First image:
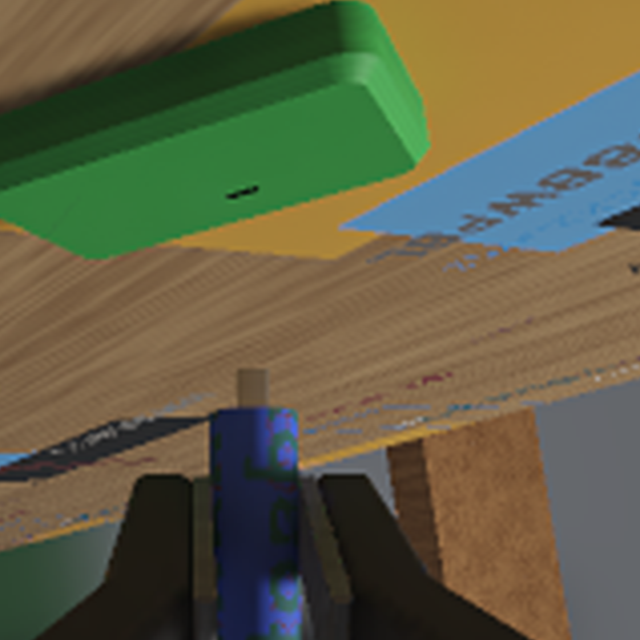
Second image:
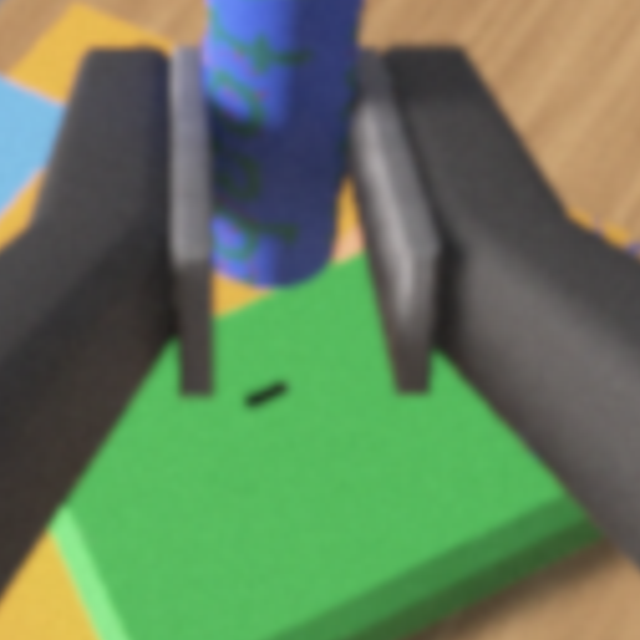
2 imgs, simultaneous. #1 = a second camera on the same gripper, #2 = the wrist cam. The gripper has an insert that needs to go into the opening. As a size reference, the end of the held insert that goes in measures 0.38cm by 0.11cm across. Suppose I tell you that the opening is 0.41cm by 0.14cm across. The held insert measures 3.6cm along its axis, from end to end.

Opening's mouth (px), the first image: (242, 193)
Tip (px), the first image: (253, 368)
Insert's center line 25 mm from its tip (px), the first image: (255, 595)
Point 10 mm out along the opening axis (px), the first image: (255, 279)
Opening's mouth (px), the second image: (266, 394)
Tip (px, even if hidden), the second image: (267, 277)
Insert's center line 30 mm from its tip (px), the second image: (286, 2)
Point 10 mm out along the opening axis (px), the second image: (253, 327)
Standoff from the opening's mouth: 21 mm
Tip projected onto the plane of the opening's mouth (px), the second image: (293, 423)
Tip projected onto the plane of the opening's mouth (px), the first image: (224, 185)
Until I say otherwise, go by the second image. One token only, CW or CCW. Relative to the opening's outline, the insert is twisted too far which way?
CW
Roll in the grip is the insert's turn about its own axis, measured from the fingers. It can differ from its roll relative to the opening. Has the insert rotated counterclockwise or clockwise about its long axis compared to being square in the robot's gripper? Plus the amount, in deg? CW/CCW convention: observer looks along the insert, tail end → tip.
Unclear from this view: probably between 27° clockwise and 5° counterclockwise. I'd look again from closer, or from another side.
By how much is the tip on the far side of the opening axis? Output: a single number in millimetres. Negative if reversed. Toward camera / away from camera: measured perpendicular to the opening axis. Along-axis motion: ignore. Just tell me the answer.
-3
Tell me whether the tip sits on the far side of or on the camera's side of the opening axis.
Camera's side
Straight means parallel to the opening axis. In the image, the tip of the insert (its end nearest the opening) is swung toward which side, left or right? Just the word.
left
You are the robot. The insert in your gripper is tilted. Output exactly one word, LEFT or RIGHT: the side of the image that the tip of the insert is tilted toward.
LEFT
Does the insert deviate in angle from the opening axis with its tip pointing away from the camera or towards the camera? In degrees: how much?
Away, 3°
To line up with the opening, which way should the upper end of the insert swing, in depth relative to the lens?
Away from the lens
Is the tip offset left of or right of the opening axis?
Right
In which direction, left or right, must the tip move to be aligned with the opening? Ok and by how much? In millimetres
Left, 2 mm
